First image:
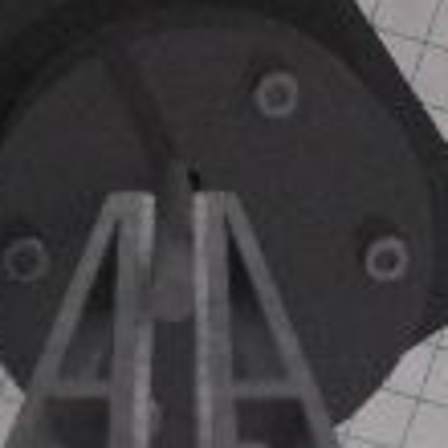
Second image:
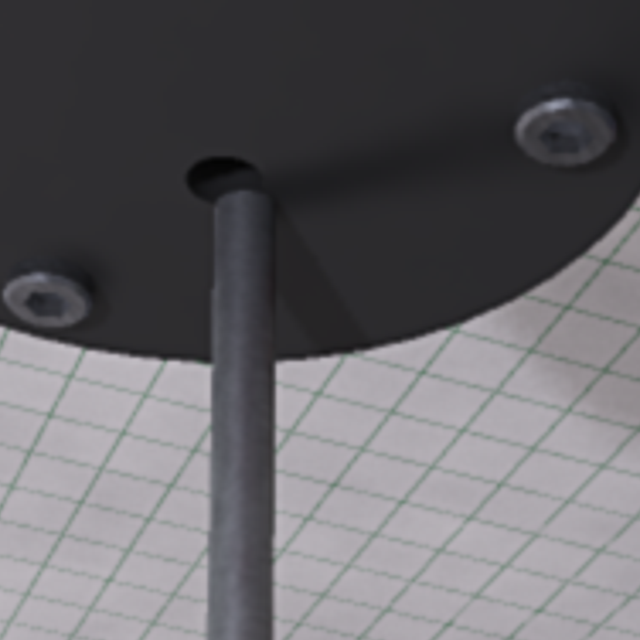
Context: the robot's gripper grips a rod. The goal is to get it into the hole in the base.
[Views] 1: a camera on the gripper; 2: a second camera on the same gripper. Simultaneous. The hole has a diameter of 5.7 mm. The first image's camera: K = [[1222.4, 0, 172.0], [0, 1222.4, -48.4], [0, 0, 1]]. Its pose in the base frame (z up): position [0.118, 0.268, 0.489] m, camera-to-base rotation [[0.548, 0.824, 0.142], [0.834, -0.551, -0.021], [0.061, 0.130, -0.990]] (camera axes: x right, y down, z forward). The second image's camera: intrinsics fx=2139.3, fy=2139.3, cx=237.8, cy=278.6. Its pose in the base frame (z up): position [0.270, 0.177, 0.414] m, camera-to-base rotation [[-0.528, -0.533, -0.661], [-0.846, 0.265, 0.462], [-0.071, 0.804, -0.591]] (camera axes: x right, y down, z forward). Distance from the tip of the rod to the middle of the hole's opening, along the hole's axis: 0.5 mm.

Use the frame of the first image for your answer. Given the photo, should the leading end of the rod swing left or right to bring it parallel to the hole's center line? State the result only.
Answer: Left

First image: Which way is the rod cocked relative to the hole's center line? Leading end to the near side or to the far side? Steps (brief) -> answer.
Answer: If it were straight, the rod would be seen about 18° from end-on
It's seen about 10° from end-on
Its rear end leans 18 - 10 = 8° to the near side, so its leading end points to the far side
Answer: Far side

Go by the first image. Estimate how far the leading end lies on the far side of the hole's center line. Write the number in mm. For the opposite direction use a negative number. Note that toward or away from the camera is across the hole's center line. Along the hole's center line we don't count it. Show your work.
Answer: The first image: leading end at [172, 174], hole at [183, 187]
The second image: leading end at [245, 206], hole at [225, 181]
Let g be the gap along the axis, d the offset away from the first image's camera, and s the offset to the right in the first image
s ≈ -1.1 mm
In the first image it looks -2.2 mm out along the axis: 0.32 g + 0.95 d + 0.01 s = -2.2
In the second image it looks 1.7 mm out along the axis: 0.78 g - 0.61 d + 0.15 s = 1.7
Solving: g = 0.5 mm, d = -2.5 mm
Answer: -2.5

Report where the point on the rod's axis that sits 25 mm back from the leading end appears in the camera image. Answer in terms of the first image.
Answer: [172, 210]

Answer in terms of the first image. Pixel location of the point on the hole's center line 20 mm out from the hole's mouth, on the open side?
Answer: [193, 237]

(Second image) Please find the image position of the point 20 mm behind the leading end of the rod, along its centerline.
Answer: [242, 460]

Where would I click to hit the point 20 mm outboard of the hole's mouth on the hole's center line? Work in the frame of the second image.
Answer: [202, 416]

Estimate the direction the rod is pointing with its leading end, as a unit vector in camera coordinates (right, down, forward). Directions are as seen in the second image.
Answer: [0.01, -0.88, 0.48]

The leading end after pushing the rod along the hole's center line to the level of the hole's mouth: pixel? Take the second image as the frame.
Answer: [246, 201]

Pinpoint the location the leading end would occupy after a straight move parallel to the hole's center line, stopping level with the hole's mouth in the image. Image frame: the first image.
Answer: [172, 173]

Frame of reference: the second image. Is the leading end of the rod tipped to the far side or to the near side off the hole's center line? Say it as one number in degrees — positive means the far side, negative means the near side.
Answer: -8

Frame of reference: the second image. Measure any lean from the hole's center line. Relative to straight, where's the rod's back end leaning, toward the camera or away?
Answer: It's leaning away from the camera.

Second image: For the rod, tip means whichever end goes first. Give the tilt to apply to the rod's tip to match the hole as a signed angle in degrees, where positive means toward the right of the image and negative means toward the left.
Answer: +4°
